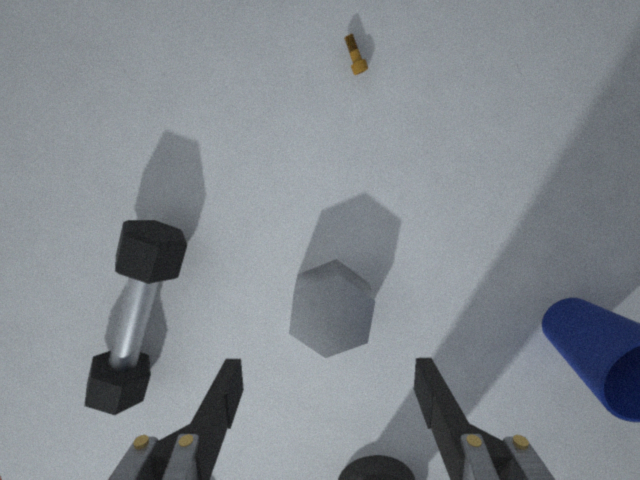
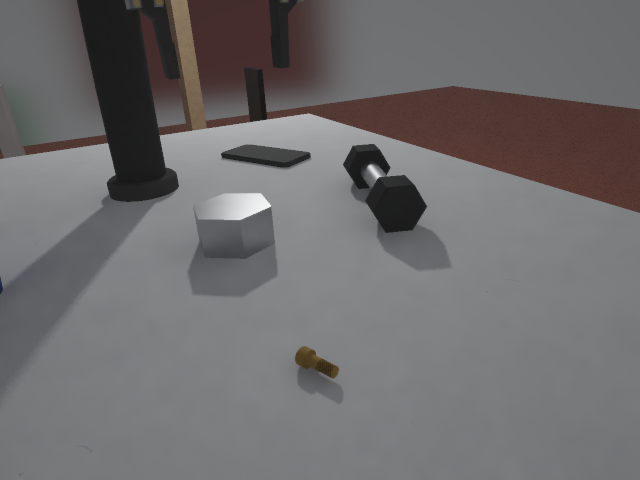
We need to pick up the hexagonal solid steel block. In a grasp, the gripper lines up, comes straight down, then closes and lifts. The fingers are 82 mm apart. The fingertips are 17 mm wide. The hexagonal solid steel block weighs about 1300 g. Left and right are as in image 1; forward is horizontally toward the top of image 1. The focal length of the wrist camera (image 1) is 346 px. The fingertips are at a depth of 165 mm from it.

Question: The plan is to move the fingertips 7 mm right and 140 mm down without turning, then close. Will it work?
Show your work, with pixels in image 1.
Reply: Open fingertips: (288, 271) and (382, 270)
Their height above the table: 23 mm
Way in: clear.
The fingers overlap it by 16 mm from their tips.
They meet a corner or a slope.
That's too steep for friction to hold.
Answer: No.
